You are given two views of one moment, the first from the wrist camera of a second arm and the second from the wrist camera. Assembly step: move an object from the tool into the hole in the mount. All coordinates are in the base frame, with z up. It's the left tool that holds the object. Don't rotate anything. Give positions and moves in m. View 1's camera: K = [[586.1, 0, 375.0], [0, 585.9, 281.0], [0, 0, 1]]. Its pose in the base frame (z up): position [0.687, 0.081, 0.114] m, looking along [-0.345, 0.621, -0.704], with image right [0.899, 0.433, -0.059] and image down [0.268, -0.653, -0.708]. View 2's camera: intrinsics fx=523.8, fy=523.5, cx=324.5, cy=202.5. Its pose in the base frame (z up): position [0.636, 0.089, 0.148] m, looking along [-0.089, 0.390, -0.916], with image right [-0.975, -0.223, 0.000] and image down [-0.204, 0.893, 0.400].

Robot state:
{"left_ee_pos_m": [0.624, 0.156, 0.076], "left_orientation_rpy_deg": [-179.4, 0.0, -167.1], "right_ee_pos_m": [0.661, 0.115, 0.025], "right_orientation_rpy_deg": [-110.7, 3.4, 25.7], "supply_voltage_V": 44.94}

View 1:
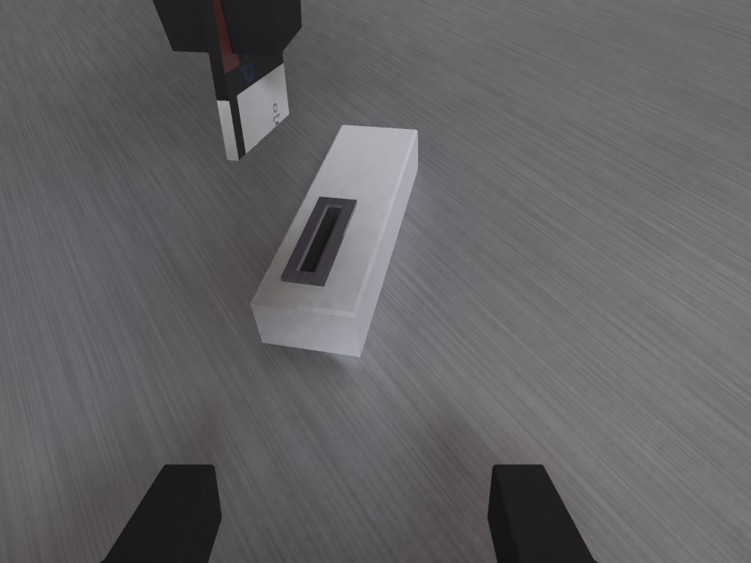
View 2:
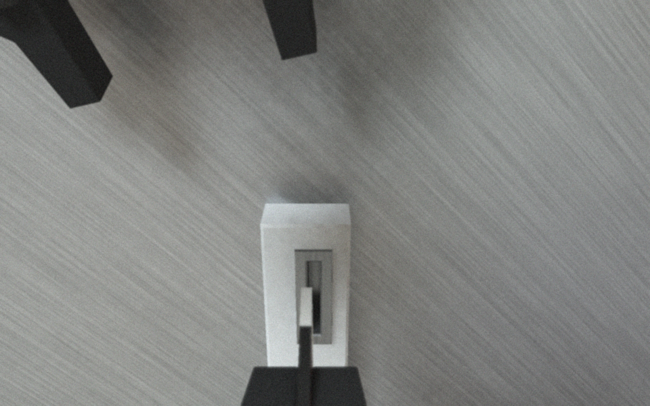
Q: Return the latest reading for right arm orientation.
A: [-110.7, 3.4, 25.7]

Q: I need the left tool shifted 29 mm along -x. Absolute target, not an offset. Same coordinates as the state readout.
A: [0.595, 0.156, 0.076]

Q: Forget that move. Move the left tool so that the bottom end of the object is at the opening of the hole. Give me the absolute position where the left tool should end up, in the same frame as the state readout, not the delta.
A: [0.619, 0.177, 0.034]
